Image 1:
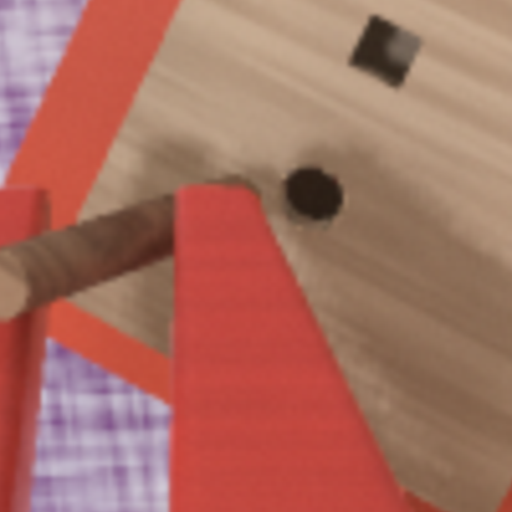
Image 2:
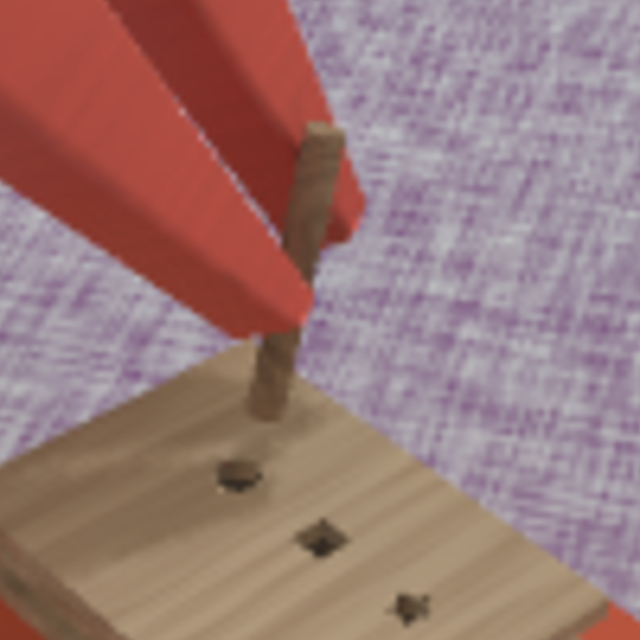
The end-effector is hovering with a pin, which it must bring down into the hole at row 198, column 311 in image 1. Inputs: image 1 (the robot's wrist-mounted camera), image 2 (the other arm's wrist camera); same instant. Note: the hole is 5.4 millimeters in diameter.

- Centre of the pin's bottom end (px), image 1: (237, 201)
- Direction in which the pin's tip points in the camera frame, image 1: [0.46, 0.01, 0.89]
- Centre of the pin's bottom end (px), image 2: (264, 413)
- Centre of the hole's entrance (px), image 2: (237, 474)
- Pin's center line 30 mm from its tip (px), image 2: (316, 172)
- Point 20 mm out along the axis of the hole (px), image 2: (236, 335)
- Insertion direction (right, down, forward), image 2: [0.00, 0.79, 0.62]
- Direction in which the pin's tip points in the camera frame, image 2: [-0.19, 0.88, 0.43]
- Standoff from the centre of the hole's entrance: 5.3 mm
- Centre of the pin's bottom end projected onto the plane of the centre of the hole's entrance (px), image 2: (264, 448)
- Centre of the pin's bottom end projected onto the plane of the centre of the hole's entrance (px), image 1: (248, 185)
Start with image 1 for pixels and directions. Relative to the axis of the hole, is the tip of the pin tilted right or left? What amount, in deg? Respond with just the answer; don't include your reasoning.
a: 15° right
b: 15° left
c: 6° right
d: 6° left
a
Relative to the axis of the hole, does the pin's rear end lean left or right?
Left
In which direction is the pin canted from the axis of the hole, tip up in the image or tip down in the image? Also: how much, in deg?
Down, 5°
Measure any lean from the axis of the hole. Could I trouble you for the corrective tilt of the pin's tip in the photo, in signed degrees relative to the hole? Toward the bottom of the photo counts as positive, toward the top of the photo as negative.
-5°
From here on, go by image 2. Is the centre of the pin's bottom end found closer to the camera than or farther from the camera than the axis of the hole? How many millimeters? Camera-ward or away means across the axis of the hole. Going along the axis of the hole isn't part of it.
Farther, 4.6 mm
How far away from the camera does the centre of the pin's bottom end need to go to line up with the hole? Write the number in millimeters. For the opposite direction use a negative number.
-4.6
